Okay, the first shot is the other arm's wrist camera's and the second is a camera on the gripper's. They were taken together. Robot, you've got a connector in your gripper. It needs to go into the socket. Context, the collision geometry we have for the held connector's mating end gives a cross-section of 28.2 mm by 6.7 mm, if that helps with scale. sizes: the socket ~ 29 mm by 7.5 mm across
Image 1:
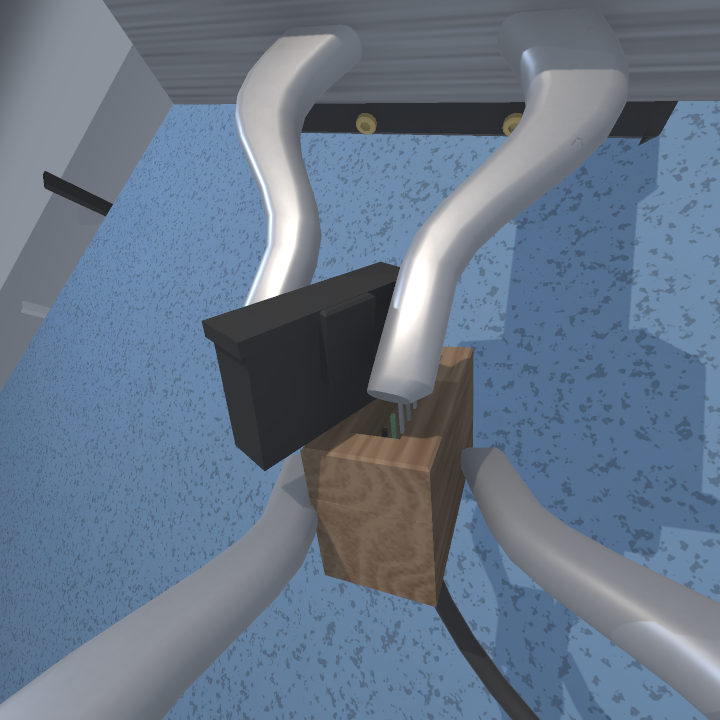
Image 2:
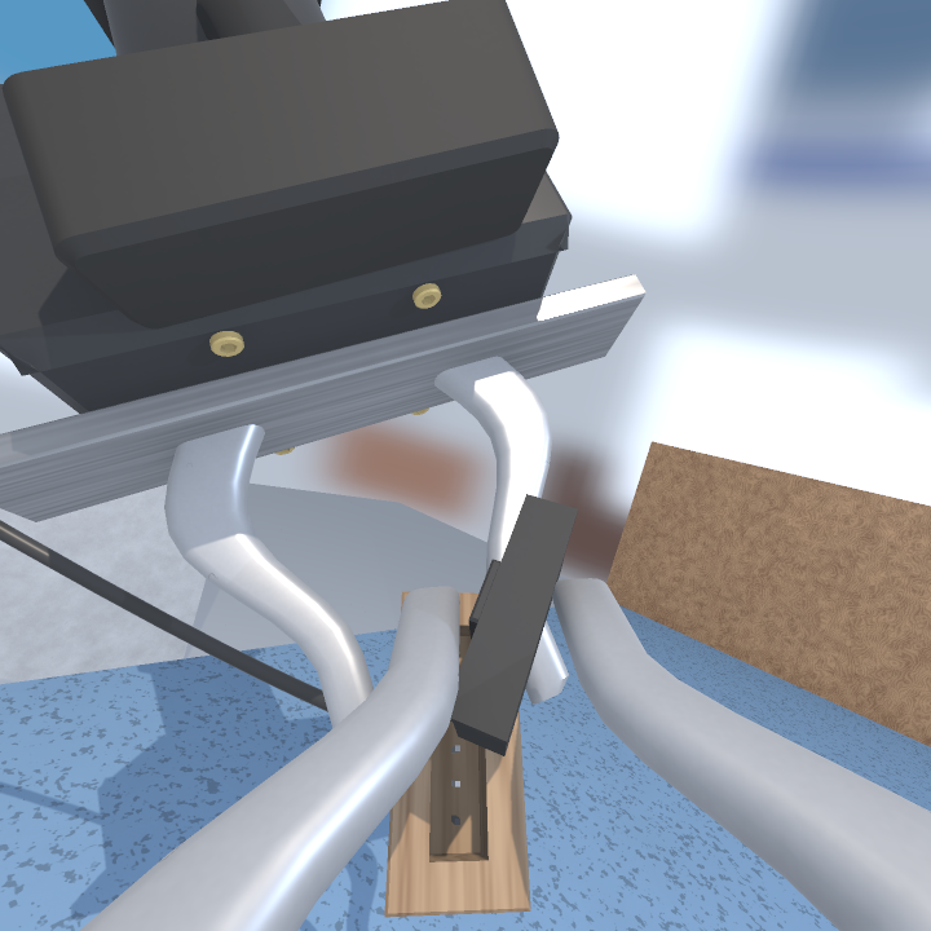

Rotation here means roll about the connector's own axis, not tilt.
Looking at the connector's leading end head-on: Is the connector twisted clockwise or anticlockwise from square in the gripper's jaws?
anticlockwise
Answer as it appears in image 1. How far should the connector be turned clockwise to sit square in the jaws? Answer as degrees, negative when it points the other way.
-23.8
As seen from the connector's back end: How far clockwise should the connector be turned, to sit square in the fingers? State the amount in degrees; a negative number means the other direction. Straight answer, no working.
-23.8
